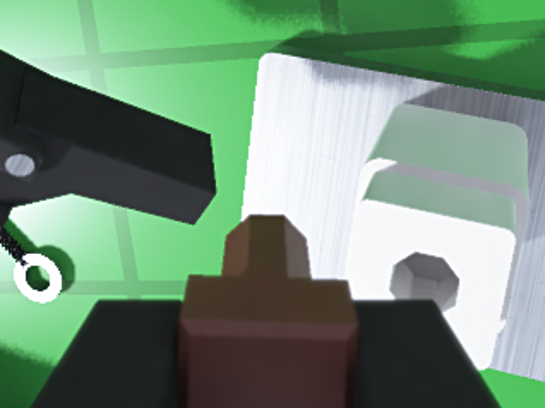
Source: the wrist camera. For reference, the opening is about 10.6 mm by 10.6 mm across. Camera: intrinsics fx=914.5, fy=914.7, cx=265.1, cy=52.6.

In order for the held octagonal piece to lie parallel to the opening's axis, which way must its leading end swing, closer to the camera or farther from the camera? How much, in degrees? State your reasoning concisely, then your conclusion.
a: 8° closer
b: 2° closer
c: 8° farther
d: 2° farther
Leading end at (265, 252)
30 mm back along its center line: (265, 372)
If it were straight, that would be at (183, 385)
The difference has a component of 39.0 px closer to the camera
At about 8.92 px/mm, that's 39.0 / 8.92 = 4.4 mm
Its back end leans asin(4.4 / 30) = 8° that way, so its leading end points farther from the camera
Answer: a
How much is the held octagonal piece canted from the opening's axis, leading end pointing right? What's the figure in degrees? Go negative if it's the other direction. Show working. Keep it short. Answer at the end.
Leading end at (265, 252)
30 mm back along its center line: (265, 372)
If it were straight, that would be at (183, 385)
The difference has a component of 72.5 px right
At about 10.5 px/mm, that's 72.5 / 10.5 = 6.9 mm
Its back end leans asin(6.9 / 30) = 13° that way, so its leading end points left
Answer: -13
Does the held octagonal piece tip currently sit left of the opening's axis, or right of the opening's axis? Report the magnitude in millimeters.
22.0 mm left
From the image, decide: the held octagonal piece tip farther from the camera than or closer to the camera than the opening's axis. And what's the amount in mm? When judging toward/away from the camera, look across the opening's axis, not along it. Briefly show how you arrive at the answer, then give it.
Leading end at (265, 252), opening at (424, 285)
Gap along the axis ≈ 29.5 mm
Pushed straight in, it lands at (315, 173)
Its miss has a component of 60.7 px closer to the camera
Scale that way ≈ 5.82 px/mm
Offset = 60.7 / 5.82 = 10.4 mm
Answer: 10.4 mm closer
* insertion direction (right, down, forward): [0.26, -0.22, 0.94]
